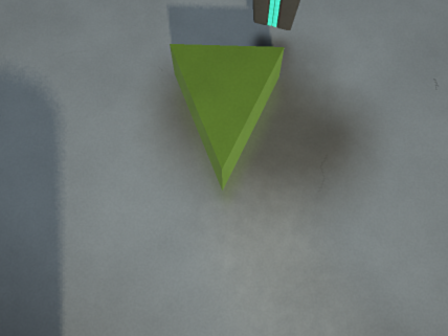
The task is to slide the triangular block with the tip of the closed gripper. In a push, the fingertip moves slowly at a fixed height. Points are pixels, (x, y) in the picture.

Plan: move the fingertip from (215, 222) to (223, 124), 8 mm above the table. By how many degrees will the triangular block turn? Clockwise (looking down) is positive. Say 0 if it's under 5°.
0
